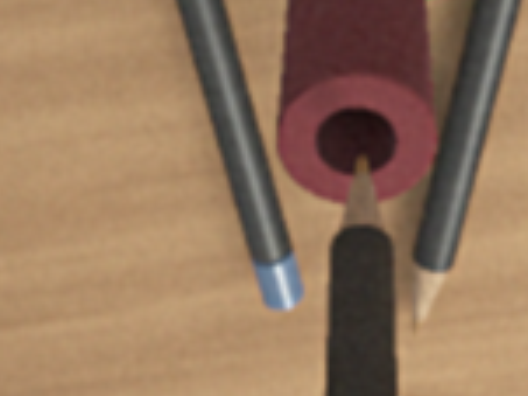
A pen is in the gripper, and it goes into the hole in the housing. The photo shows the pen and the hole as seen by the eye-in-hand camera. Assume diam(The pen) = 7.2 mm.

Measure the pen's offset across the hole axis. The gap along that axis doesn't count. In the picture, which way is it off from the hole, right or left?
right
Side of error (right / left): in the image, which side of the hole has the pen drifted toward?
Right
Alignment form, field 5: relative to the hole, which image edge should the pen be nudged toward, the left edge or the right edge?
Left edge
